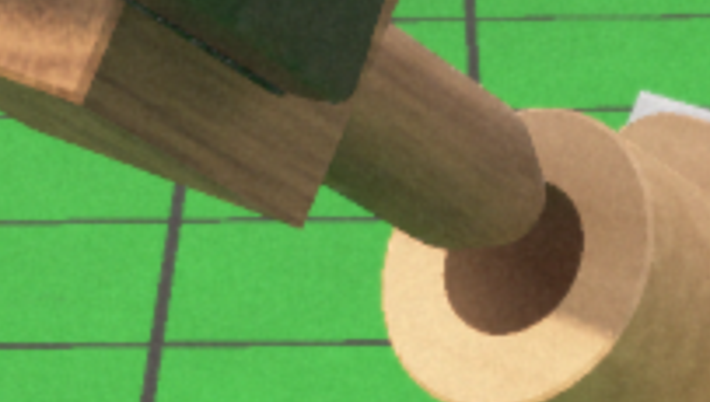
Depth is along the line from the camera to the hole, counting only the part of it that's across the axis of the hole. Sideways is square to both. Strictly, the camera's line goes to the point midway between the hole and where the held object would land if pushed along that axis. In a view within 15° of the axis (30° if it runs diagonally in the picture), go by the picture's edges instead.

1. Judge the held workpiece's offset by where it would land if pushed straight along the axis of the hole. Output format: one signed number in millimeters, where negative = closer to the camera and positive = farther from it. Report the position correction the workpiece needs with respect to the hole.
-3.5
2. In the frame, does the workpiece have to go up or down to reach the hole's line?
It has to go down in the frame.
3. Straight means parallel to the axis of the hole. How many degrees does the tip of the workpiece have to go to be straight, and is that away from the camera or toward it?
10°, toward the camera
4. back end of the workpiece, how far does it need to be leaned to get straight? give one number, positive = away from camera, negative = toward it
+10°
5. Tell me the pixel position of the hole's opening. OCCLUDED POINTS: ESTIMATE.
(512, 256)
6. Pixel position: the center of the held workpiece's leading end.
(499, 196)
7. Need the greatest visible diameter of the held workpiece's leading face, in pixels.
101 px
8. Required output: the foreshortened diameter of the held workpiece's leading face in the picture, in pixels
89 px
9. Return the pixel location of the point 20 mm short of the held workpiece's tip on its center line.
(386, 123)
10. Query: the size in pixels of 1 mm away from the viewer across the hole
10.4
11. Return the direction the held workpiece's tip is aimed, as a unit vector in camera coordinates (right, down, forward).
[0.45, 0.29, 0.84]
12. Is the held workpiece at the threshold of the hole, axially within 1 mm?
Yes
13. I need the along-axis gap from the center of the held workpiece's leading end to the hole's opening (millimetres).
0.8 mm
